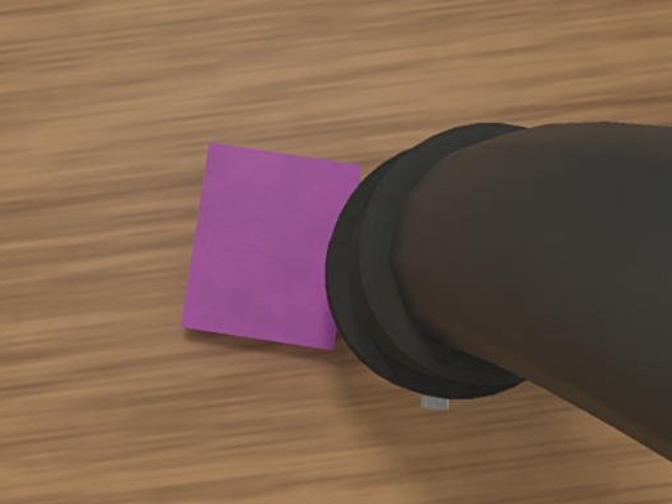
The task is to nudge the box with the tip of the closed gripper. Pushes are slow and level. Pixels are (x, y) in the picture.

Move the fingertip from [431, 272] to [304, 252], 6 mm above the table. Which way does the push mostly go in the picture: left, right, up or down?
left

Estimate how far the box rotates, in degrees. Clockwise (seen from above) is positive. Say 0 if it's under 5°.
0
